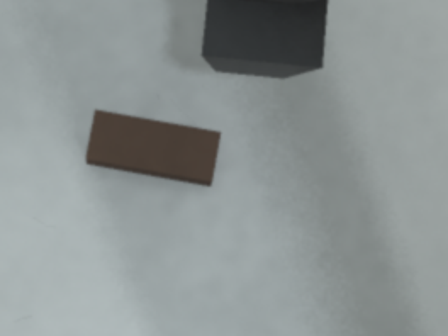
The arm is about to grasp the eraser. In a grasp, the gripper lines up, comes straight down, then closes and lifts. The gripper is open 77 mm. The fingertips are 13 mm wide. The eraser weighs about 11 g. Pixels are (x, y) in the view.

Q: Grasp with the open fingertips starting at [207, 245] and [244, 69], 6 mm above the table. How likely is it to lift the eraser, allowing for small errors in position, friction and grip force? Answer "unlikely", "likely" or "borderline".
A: likely
